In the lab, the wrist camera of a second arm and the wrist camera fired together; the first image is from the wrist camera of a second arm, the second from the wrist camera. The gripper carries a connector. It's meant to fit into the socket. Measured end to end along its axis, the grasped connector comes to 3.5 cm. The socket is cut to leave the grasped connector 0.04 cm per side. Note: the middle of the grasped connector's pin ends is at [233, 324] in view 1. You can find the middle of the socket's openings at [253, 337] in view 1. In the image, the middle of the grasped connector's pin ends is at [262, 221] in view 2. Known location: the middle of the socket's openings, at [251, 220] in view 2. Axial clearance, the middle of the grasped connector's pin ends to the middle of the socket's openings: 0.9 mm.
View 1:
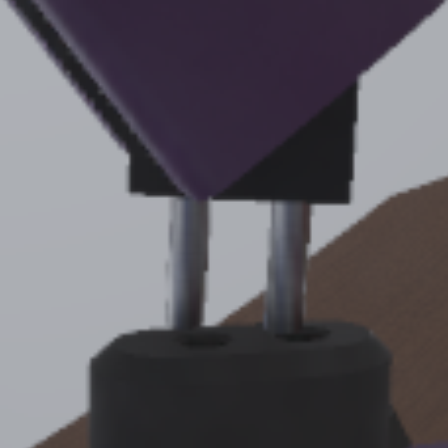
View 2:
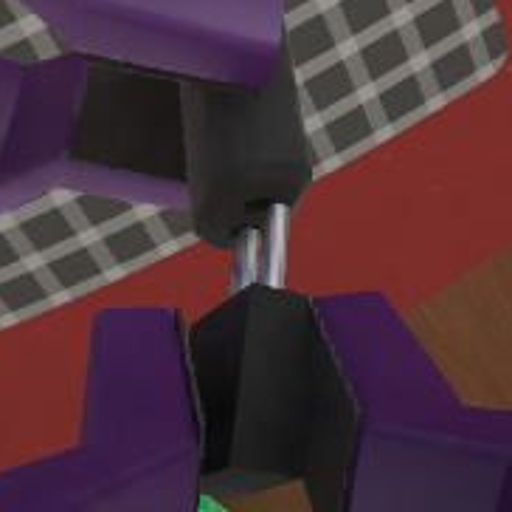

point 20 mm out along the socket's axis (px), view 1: [254, 96]
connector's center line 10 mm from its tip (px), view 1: [240, 212]
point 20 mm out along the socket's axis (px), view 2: [268, 364]
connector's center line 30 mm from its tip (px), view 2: [237, 445]
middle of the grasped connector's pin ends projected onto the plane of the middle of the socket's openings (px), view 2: [261, 215]
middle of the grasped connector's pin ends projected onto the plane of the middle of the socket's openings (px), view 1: [233, 335]
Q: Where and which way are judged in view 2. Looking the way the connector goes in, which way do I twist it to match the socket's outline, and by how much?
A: Counterclockwise, 14°
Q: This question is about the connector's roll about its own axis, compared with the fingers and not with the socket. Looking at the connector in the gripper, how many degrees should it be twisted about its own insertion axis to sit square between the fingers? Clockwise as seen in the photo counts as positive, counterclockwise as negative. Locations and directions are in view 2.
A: -18°
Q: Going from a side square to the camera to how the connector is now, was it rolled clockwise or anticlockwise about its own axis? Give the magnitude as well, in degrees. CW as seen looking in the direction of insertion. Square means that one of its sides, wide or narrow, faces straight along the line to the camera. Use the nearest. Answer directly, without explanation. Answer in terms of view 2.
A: clockwise, 25°
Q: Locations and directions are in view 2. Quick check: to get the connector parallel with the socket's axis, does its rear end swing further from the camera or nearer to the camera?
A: further
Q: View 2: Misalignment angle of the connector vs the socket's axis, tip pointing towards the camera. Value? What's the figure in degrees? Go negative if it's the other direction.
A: -2
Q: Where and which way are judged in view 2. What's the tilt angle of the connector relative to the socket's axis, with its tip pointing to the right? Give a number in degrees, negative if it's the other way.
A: 11
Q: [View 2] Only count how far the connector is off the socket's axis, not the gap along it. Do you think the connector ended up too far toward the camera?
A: Yes
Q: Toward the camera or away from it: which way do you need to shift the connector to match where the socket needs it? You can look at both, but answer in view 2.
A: Away
